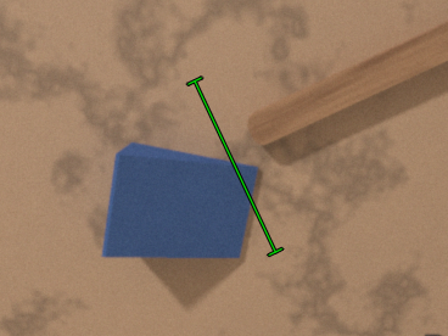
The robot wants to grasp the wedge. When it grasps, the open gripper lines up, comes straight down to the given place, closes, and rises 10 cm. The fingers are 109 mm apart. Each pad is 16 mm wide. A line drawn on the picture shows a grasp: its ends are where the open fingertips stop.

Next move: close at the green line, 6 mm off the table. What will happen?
It slips out of the fingers as they lift.
